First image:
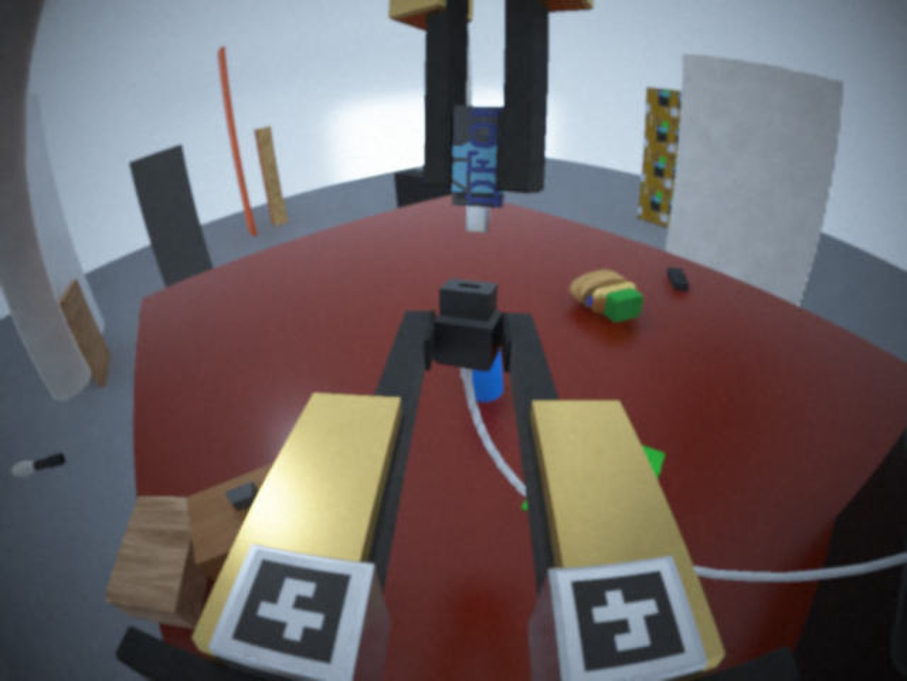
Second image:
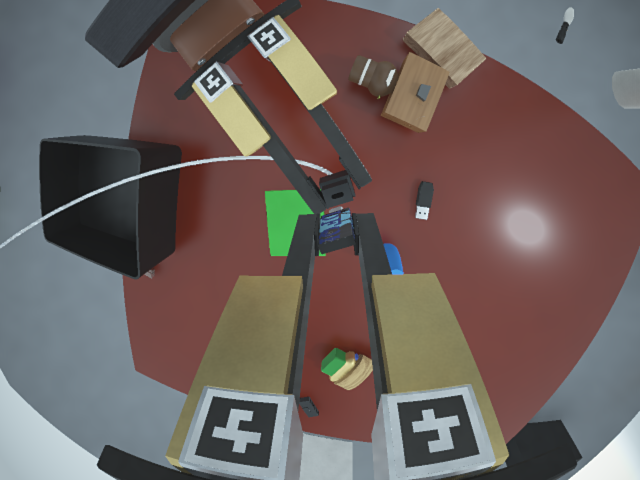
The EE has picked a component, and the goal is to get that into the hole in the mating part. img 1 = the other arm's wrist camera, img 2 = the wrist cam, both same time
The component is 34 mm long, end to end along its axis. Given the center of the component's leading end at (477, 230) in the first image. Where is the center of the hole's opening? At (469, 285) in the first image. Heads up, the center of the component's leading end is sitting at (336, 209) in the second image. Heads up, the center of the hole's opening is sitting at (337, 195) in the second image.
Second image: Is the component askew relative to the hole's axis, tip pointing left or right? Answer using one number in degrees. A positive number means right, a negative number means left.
0
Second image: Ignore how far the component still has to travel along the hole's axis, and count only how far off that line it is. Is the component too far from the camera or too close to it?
Too far from the camera, by 2 mm.
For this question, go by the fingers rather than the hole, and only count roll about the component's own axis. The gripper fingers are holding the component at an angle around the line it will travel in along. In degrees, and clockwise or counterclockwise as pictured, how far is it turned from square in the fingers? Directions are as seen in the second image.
18 degrees, counterclockwise
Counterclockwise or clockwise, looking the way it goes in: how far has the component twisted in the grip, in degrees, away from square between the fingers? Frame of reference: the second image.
counterclockwise, 18 degrees
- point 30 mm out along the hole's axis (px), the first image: (472, 179)
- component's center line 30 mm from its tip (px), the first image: (480, 122)
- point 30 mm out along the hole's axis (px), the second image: (338, 218)
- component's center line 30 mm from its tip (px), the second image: (336, 239)
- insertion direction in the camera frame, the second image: [0.04, -0.46, 0.89]
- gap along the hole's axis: 16 mm
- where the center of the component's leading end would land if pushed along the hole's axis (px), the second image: (336, 198)
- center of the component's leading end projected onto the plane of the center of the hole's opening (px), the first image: (475, 284)
